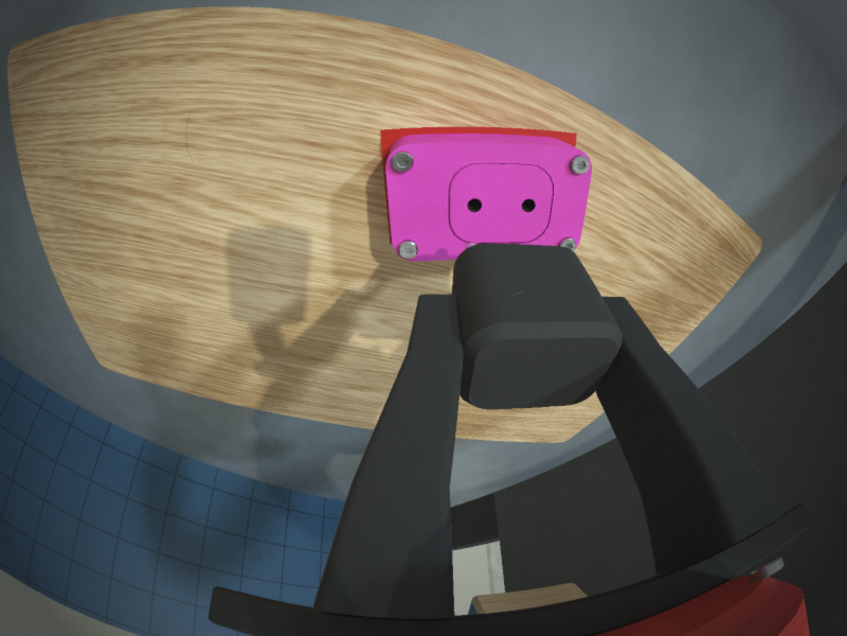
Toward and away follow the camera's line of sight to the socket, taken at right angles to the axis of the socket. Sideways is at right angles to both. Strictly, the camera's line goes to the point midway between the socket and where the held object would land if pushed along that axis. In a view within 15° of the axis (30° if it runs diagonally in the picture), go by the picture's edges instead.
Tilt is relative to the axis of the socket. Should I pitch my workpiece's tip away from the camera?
Yes.
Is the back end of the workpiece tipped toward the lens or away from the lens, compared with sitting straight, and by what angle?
Away from the lens, 2.2°
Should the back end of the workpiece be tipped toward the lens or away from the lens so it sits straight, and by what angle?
Toward the lens, 2.2°
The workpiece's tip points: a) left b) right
b
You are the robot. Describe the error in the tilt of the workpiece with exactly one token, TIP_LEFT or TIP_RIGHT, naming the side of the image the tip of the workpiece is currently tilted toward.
TIP_RIGHT
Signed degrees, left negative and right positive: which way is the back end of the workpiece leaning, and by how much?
-3.7°
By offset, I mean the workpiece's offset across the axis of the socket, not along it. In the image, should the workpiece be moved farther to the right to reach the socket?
Yes
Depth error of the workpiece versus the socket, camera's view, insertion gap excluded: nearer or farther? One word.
farther
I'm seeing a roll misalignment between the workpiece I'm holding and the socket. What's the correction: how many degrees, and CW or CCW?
2.0° CCW
